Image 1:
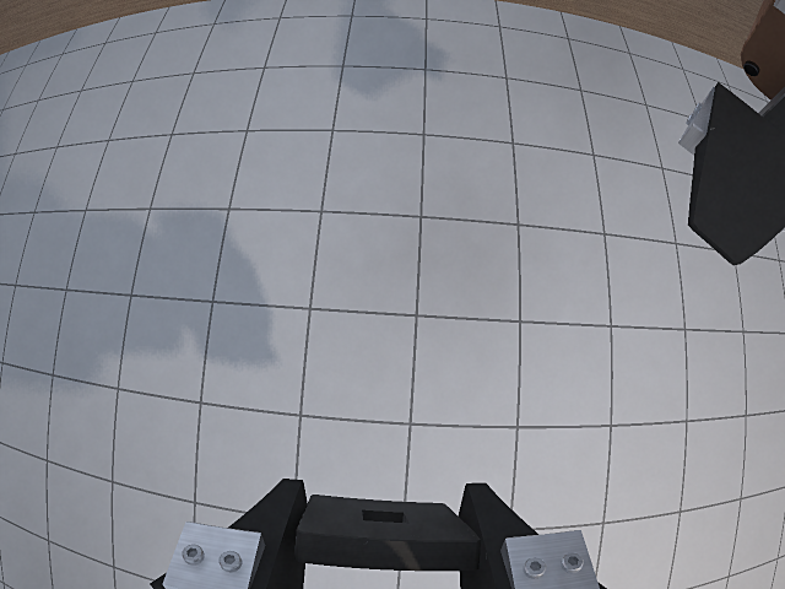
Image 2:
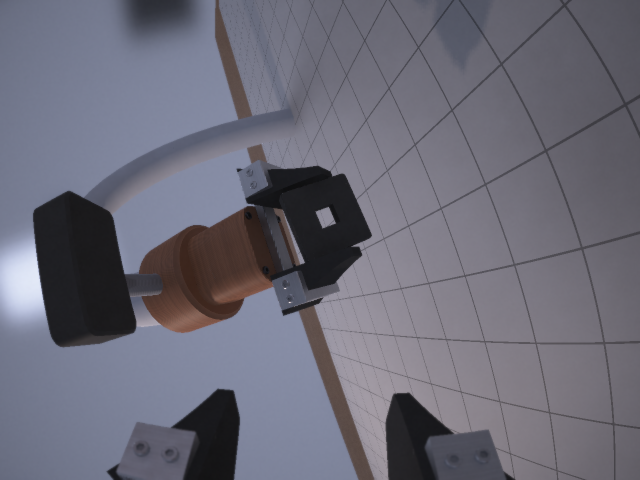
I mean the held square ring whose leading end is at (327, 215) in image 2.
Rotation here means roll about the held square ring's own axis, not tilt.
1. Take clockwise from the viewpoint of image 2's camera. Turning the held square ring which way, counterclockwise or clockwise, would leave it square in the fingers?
Clockwise

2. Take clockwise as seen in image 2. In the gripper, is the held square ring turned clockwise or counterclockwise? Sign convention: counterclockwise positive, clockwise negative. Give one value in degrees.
5

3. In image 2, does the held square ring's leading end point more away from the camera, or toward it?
Toward
